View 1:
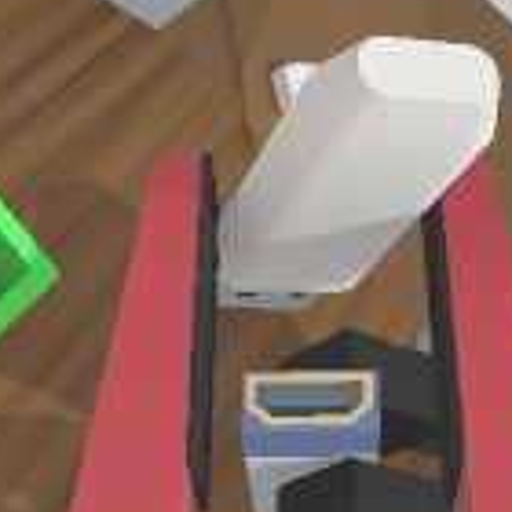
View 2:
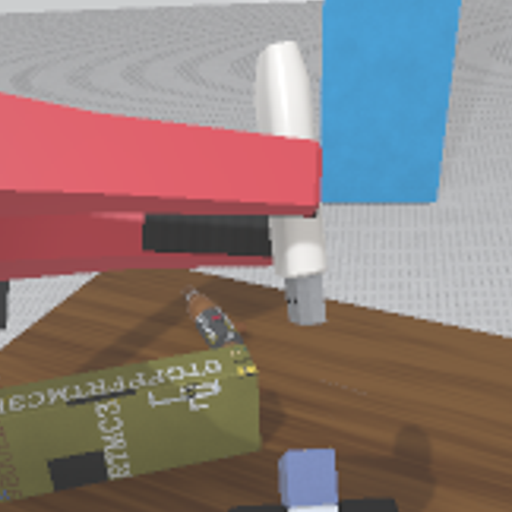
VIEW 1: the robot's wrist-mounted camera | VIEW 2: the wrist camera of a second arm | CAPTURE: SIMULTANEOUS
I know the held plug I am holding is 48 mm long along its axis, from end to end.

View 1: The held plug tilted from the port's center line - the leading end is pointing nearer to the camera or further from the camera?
Further
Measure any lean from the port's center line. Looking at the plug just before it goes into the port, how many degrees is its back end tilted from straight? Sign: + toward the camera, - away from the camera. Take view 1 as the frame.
+6.5°
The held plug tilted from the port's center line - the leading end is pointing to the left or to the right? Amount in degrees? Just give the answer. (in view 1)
Left, 19.1°
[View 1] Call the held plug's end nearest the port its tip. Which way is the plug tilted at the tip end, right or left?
Left
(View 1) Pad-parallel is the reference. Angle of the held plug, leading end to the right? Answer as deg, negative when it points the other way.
-19.5
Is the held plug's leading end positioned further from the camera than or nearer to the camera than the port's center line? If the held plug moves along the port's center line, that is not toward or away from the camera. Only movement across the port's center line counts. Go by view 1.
Further
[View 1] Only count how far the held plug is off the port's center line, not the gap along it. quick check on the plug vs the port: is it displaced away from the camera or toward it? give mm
away from the camera, 3 mm
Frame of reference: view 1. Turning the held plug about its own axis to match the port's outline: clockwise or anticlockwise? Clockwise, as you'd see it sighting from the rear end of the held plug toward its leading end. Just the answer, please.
Clockwise
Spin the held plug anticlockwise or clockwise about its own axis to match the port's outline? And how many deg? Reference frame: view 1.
Clockwise, 6.2°
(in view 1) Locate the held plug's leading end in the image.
[260, 290]
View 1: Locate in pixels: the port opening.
[309, 398]
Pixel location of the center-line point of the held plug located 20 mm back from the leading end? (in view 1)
[317, 216]
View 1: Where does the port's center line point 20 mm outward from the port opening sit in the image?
[306, 332]
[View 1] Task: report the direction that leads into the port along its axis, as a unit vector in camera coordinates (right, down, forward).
[0.01, 0.48, 0.88]
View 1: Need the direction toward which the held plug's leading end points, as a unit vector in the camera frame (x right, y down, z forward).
[-0.32, 0.38, 0.87]
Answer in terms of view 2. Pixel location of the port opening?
[304, 453]
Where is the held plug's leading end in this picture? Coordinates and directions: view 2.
[306, 321]
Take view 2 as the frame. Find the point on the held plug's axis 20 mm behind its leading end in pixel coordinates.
[294, 214]
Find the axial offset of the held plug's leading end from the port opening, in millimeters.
26 mm
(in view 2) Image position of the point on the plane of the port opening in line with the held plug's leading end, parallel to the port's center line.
[314, 455]
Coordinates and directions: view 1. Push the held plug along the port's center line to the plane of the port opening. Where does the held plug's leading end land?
[271, 382]
